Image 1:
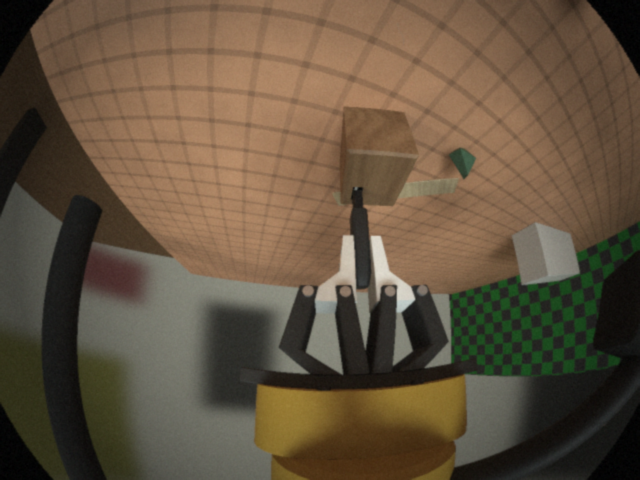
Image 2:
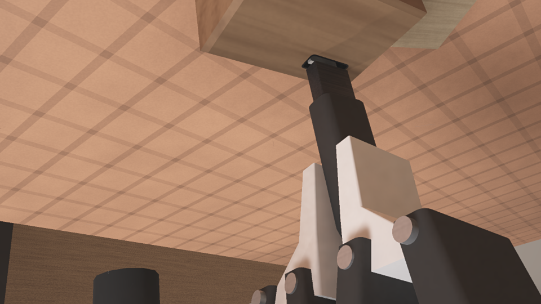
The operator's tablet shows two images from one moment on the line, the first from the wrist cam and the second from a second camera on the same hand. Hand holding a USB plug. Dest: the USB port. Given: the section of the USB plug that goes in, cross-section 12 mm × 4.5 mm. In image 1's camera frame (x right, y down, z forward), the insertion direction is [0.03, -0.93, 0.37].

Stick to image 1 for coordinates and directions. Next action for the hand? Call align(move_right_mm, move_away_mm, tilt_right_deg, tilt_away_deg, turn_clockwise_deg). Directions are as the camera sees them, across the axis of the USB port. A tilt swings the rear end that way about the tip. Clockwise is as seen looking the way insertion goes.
align(0.0, -0.2, 0, 0, 0)
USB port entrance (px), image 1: (356, 193)
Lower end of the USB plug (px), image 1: (356, 195)
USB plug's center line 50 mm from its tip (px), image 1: (361, 282)
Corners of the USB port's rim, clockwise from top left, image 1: (353, 187), (362, 187), (359, 199), (351, 199)
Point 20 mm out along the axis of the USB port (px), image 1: (358, 224)
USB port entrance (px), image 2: (325, 66)
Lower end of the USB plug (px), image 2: (326, 69)
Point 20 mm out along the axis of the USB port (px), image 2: (341, 125)
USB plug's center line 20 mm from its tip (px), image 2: (342, 129)
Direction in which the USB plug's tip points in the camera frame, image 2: [-0.15, -0.87, 0.47]
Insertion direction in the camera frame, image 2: [-0.15, -0.87, 0.46]
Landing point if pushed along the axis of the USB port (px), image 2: (325, 66)
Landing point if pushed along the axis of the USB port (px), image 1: (356, 193)
